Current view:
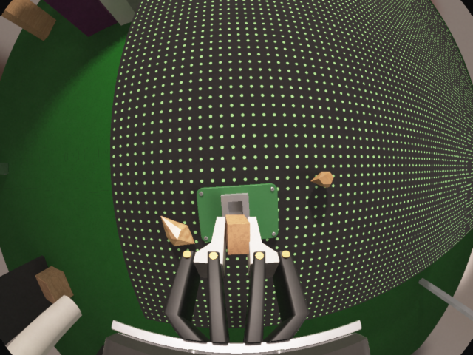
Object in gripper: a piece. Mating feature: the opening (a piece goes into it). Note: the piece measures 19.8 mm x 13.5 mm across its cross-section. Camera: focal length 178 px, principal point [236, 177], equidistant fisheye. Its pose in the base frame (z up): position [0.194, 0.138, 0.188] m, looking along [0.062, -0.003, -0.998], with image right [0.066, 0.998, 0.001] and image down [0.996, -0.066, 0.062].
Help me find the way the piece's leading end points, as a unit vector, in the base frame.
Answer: [0.08, -0.10, -0.99]
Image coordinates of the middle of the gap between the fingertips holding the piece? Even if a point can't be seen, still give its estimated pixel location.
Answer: [236, 227]
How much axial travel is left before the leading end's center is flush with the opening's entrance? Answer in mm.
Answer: Hard to tell when looking along the axis: about 36 to 55 mm. A look from the side would help.
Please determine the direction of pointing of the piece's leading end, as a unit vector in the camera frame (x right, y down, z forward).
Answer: [-0.10, 0.02, 1.00]
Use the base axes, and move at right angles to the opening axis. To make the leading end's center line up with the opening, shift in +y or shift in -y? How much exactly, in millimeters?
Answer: +y, 0.5 mm
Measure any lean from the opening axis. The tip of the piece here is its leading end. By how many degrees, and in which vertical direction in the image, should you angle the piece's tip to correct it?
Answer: 5° up
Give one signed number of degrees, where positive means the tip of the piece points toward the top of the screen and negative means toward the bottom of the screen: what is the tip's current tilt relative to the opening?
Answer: -5
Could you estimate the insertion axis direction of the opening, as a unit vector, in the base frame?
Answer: [0.00, 0.00, -1.00]
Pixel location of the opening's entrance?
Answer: [235, 211]
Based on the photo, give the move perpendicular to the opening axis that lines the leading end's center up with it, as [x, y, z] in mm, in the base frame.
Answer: [-0.9, 0.5, 0.0]
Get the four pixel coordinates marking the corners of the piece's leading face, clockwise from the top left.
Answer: [225, 214], [243, 214], [243, 239], [225, 240]
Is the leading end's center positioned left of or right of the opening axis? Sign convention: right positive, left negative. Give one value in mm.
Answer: -0.5
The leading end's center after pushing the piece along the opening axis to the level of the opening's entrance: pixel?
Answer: [235, 212]
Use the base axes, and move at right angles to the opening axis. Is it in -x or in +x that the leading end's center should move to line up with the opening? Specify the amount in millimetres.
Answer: -x, 0.9 mm
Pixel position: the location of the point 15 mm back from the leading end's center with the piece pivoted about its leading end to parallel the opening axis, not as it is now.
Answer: [234, 235]
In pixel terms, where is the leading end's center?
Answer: [234, 227]
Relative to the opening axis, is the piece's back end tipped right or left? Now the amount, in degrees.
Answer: Right, 5 degrees
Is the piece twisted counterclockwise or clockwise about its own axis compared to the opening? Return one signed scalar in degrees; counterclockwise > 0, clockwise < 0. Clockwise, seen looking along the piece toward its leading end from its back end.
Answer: -4
